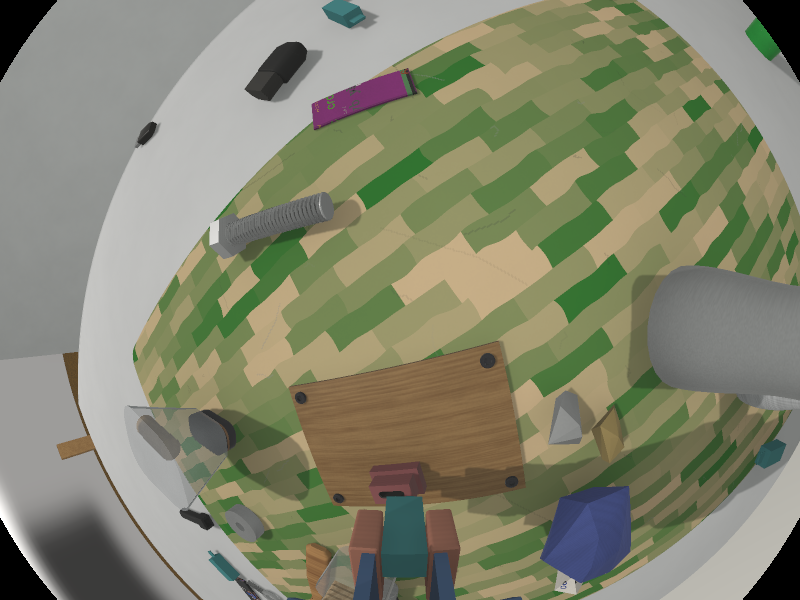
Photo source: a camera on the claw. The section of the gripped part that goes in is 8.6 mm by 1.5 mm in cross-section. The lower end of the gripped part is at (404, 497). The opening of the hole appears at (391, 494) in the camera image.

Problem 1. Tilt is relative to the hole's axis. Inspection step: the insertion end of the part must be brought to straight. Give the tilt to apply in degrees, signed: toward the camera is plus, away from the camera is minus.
7°

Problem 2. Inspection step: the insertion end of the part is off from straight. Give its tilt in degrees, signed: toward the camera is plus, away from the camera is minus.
-7°

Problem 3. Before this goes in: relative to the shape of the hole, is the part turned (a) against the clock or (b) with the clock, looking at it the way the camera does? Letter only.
b

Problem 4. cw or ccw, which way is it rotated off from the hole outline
cw

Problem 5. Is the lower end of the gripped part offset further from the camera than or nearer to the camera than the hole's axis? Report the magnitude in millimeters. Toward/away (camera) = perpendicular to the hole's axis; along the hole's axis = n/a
nearer, 1.9 mm

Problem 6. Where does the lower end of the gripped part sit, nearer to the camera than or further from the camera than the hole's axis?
nearer

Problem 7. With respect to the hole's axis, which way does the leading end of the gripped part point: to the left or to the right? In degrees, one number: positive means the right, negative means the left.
-12

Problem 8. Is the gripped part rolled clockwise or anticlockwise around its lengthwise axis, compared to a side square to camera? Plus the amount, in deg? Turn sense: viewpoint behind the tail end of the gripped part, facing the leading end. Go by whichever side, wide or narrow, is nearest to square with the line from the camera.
0°
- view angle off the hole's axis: 42°
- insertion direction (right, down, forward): [0.24, 0.00, 0.97]
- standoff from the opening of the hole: 1.1 mm
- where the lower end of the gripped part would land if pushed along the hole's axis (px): (405, 496)
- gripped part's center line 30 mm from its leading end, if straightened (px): (380, 554)
